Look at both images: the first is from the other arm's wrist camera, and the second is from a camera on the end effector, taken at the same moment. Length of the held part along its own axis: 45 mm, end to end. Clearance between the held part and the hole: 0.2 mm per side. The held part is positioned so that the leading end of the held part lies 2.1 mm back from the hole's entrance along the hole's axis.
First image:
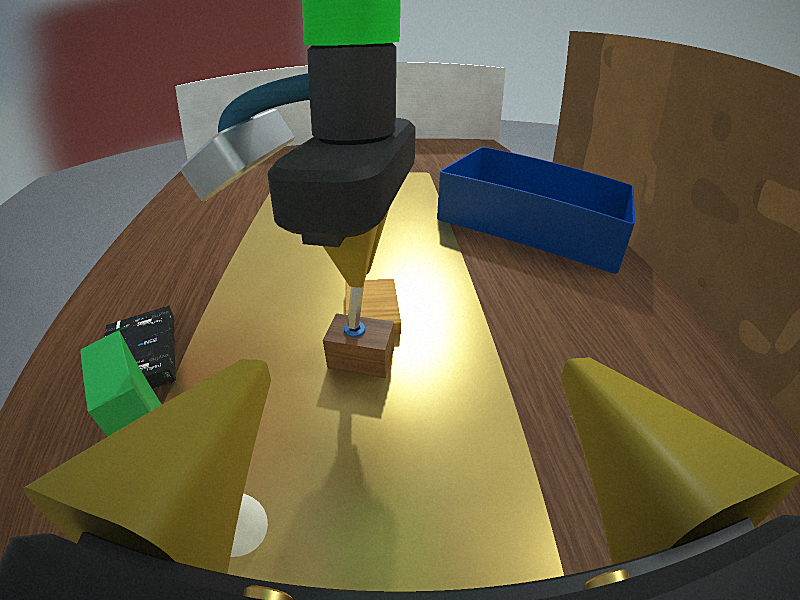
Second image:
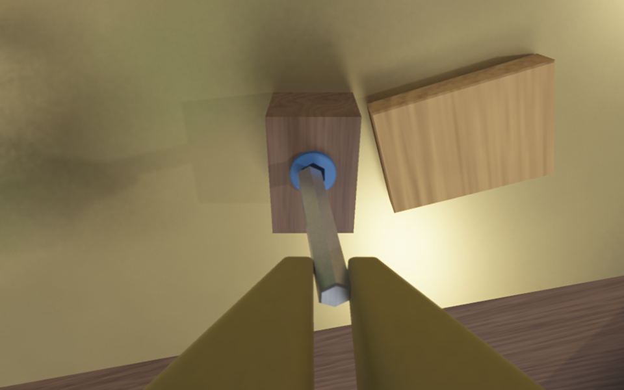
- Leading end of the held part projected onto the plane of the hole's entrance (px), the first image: (353, 328)
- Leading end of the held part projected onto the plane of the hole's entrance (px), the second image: (309, 173)
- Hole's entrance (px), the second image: (313, 175)
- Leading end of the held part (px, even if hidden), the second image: (309, 176)

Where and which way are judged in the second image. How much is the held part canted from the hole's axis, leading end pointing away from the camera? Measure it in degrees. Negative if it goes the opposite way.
-7
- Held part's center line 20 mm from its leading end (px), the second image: (318, 219)
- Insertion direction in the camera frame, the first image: [-0.01, 0.79, 0.61]

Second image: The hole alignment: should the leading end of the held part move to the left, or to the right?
Right

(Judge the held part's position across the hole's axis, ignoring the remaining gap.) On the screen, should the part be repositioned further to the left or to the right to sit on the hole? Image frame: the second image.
It should be repositioned further to the right.
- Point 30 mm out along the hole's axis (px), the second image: (313, 232)
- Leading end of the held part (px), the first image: (352, 326)
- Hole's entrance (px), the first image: (354, 327)
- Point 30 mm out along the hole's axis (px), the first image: (351, 290)
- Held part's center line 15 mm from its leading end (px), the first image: (355, 307)
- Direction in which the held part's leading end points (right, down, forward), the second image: [-0.13, -0.60, 0.79]

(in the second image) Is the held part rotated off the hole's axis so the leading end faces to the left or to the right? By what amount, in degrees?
7° left

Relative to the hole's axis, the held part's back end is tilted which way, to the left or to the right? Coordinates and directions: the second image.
Right

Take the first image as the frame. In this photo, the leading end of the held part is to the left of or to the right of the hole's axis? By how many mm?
1 mm left
